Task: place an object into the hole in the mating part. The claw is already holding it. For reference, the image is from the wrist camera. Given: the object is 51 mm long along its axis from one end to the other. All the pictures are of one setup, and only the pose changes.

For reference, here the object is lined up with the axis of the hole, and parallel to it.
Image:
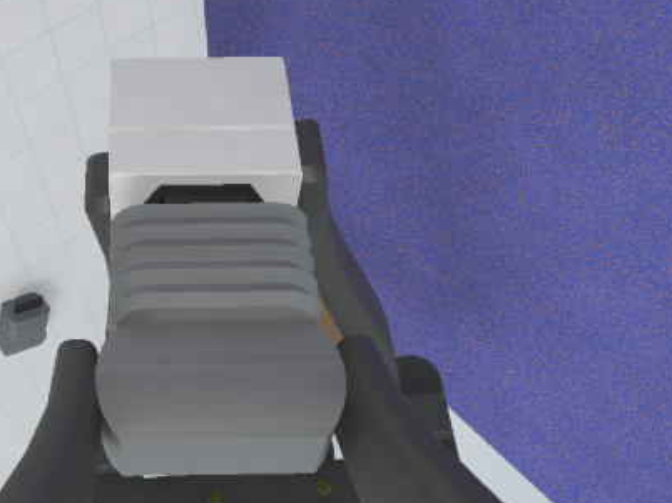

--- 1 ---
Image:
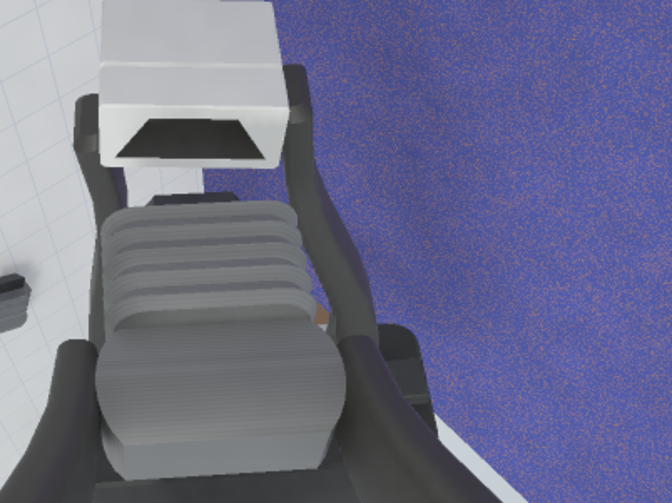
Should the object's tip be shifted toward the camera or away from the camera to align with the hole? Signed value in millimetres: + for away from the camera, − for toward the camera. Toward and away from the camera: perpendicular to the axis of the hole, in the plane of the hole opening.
-5.1
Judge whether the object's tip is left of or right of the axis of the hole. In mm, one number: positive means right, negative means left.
-0.6
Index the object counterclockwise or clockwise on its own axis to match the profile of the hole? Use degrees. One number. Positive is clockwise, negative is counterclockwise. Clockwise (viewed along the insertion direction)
2

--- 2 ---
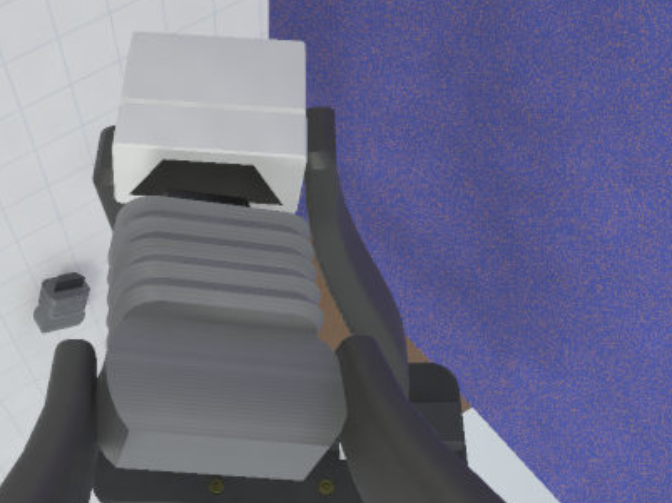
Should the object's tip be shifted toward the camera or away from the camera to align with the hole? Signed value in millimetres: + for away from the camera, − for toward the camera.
-2.7
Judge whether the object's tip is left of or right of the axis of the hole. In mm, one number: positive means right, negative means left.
-0.1
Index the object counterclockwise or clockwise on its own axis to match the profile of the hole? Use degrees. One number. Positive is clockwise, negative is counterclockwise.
-11

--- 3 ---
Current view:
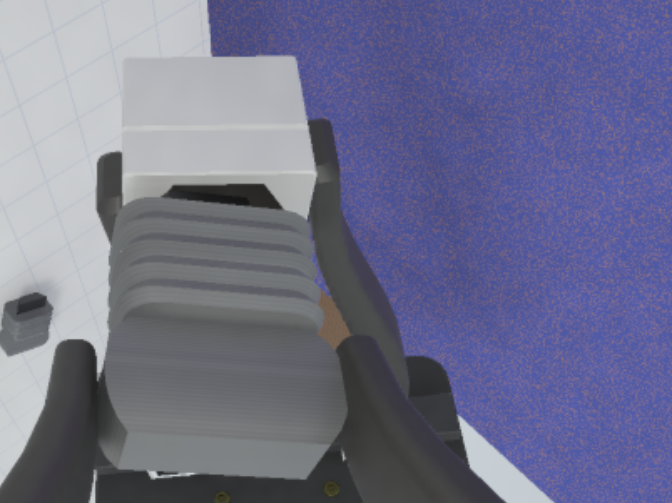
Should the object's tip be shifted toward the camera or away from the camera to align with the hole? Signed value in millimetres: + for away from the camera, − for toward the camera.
-0.3
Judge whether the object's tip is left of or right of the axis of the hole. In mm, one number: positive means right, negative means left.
-2.3
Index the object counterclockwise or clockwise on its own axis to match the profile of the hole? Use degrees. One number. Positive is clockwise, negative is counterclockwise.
-9

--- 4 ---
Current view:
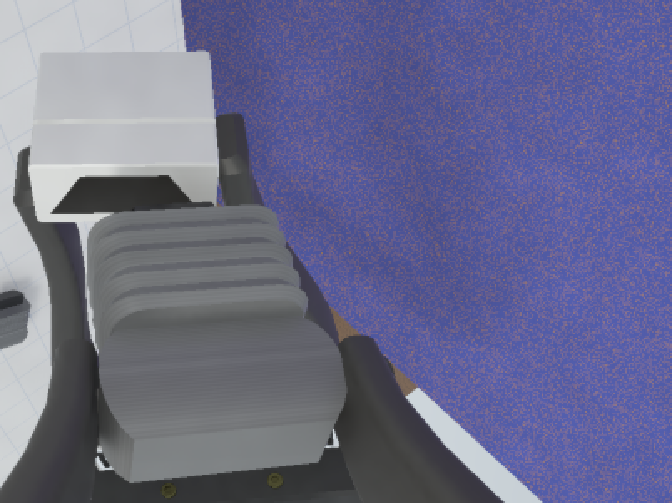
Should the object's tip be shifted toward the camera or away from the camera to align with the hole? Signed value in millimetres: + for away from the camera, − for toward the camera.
-1.4
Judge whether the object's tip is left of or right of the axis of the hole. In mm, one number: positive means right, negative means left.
8.6
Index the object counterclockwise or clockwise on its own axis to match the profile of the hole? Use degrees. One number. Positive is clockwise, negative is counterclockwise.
-5

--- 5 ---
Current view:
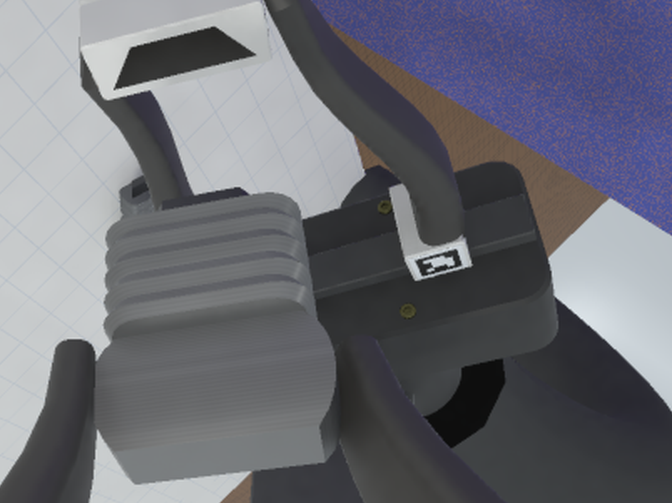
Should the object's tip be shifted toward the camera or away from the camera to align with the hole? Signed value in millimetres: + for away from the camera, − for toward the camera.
-8.2
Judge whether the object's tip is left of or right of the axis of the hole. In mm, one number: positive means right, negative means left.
2.0
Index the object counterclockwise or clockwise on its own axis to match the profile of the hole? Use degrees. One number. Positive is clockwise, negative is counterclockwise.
-2

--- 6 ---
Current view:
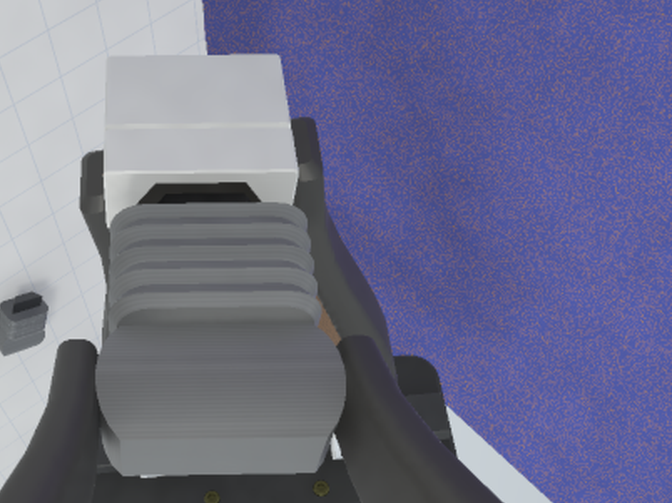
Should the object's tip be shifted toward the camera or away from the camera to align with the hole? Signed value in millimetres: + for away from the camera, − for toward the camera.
-1.0
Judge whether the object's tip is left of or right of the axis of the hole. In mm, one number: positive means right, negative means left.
0.8
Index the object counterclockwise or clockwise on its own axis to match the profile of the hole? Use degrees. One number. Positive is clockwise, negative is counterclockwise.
0

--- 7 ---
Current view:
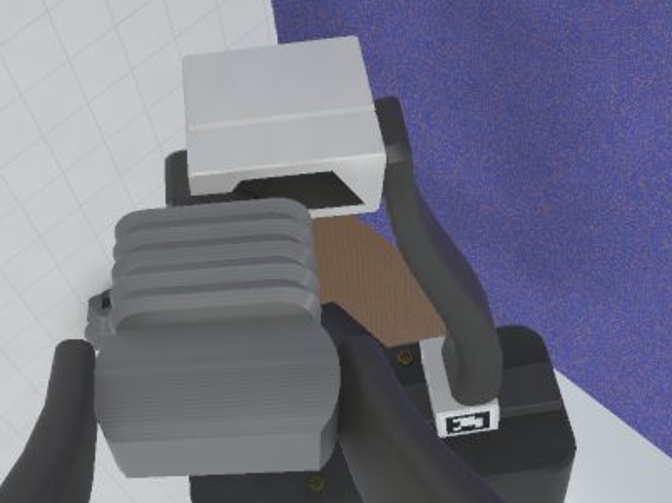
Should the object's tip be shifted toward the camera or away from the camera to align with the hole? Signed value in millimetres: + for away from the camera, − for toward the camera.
-0.1
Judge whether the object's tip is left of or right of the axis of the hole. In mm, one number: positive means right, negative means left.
-13.3
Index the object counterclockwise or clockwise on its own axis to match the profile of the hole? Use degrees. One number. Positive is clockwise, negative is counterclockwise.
1
